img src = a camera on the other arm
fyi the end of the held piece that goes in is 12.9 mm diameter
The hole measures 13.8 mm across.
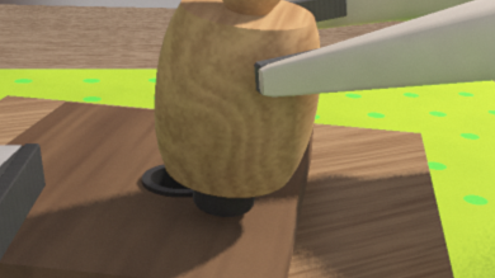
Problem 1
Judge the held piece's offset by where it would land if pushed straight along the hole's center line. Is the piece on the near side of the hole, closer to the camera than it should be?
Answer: Yes
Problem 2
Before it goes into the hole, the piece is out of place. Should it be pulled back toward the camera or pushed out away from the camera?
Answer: Pushed out
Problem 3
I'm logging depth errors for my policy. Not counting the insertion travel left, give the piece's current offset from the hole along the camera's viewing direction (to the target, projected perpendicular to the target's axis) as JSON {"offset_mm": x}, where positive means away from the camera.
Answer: {"offset_mm": -15.4}
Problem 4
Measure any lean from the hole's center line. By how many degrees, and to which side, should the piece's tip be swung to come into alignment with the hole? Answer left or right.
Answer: 3.7 degrees, right
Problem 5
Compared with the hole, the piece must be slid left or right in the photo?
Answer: Left
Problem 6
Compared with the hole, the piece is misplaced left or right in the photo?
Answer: Right
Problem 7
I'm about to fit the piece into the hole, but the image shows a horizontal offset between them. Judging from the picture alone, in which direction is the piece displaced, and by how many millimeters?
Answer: Right, 9.2 mm.
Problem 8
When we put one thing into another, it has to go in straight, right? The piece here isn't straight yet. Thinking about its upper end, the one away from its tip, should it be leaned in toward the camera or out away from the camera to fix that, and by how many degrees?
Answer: Out away from the camera, 5.6 degrees.
